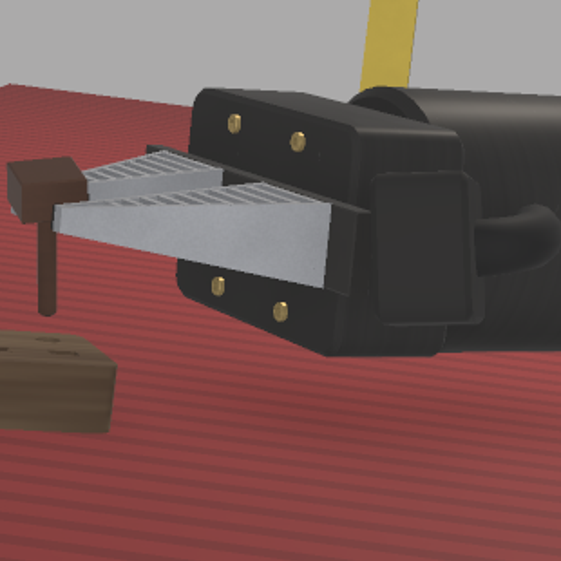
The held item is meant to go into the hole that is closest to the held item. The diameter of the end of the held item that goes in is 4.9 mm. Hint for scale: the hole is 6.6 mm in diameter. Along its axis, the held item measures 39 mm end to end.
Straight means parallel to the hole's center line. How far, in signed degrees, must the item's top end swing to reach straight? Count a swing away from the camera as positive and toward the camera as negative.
+14°
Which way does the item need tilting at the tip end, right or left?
Left
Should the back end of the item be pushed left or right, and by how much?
Right, 6°
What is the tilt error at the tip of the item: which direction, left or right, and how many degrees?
Right, 6°
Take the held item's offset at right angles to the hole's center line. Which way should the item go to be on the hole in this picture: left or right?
right
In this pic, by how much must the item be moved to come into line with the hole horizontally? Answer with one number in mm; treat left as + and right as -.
-1 mm
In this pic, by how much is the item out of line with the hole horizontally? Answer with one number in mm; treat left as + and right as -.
+1 mm
